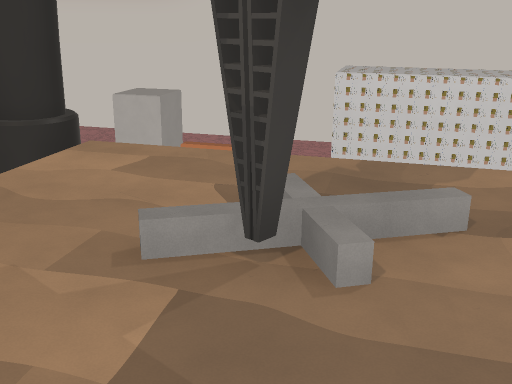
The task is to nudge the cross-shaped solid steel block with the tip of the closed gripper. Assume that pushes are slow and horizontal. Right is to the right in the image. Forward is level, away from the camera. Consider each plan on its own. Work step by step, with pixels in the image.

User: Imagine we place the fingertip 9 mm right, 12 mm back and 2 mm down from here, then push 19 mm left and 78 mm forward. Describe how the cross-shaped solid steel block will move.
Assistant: Center of mass: (311, 220)
Path: (281, 252) to (241, 196)
Looking along the push, its line passes 27 mm left of the center of mass.
Pushing on the left turns it clockwise.
Answer: It slides, and turns clockwise by about 40° (seen from above).

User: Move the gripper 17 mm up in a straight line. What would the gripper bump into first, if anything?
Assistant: Path of the gripper's tip: (260, 236) to (261, 199)
Height above the table: 12 mm to 30 mm
Nothing is in the way.
Answer: Nothing

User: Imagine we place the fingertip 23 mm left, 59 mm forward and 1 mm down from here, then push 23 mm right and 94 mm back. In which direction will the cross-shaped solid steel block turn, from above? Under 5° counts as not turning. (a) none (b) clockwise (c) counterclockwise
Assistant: Center of mass: (311, 220)
Path: (218, 198) to (261, 274)
Looking along the push, its line passes 40 mm right of the center of mass.
Pushing on the right turns it counterclockwise.
Answer: c

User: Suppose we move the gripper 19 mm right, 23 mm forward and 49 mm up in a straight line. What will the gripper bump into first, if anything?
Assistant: Path of the gripper's tip: (260, 236) to (301, 120)
Height above the table: 12 mm to 61 mm
Nothing is in the way.
Answer: Nothing

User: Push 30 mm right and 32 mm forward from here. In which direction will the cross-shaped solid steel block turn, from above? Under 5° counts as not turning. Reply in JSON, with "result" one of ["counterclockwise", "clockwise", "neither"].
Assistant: Center of mass: (311, 220)
Path: (260, 236) to (318, 213)
Looking along the push, its line passes 1 mm right of the center of mass.
That leaves almost no lever to turn it.
Answer: {"result": "neither"}

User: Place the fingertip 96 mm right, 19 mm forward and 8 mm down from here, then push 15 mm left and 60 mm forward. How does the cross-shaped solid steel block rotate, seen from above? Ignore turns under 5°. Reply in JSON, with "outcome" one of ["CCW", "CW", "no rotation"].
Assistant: Center of mass: (311, 220)
Path: (456, 239) to (395, 200)
Looking along the push, its line passes 66 mm right of the center of mass.
Pushing on the right turns it counterclockwise.
Answer: {"outcome": "CCW"}

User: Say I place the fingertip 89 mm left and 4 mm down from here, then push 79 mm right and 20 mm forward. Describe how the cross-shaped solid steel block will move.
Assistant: Center of mass: (311, 220)
Path: (64, 242) to (240, 228)
The line of the push goes through the center of mass.
That leaves almost no lever to turn it.
Answer: It slides along with almost no turn.

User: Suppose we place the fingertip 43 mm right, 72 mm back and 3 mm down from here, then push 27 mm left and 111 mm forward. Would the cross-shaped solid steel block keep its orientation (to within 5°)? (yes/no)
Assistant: Center of mass: (311, 220)
Path: (394, 331) to (290, 214)
Looking along the push, its line passes 8 mm left of the center of mass.
Pushing on the left turns it clockwise.
Answer: no
